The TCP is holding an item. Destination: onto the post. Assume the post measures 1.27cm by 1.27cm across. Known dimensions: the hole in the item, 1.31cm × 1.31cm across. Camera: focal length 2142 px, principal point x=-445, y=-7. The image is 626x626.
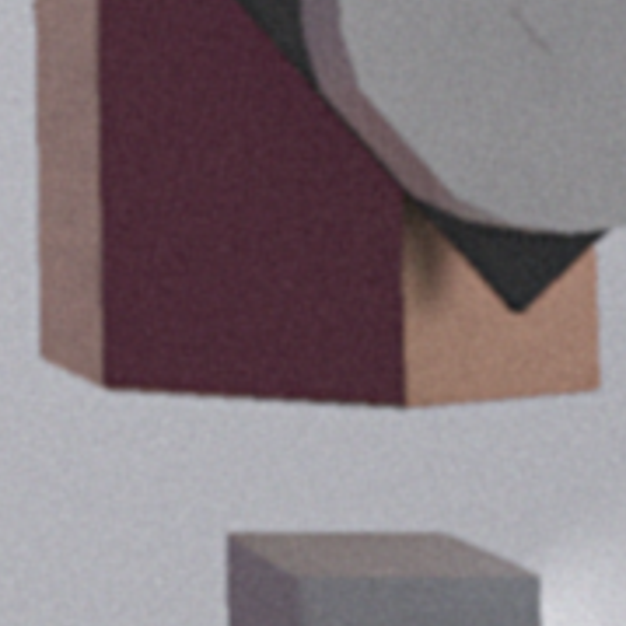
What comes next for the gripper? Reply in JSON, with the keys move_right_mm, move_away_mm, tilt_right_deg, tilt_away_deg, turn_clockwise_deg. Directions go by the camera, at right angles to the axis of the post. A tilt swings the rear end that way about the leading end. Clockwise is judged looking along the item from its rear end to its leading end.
{"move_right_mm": 3.6, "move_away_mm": -3.5, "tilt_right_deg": 0, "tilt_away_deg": 0, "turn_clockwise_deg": 0}
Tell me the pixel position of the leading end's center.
x=302, y=376
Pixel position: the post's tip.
x=375, y=553
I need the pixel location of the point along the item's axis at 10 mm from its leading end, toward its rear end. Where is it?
x=298, y=197
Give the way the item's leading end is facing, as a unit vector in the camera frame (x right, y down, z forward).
[0.00, 1.00, -0.07]
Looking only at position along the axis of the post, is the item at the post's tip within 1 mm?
No
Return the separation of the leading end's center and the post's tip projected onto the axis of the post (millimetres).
8.9
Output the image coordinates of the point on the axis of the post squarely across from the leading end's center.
x=371, y=386
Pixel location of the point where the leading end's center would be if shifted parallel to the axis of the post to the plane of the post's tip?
x=306, y=537
